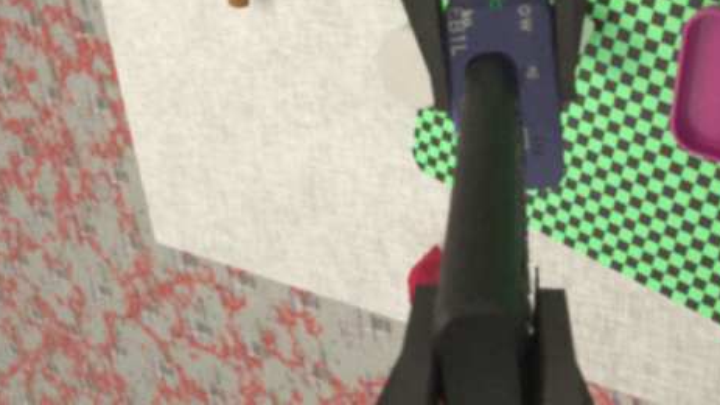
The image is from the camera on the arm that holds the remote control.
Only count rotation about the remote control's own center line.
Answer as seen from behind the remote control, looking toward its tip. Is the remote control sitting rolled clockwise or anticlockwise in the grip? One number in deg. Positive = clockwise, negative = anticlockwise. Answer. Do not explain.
-7.4

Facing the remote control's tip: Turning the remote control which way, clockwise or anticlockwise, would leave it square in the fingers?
Anticlockwise
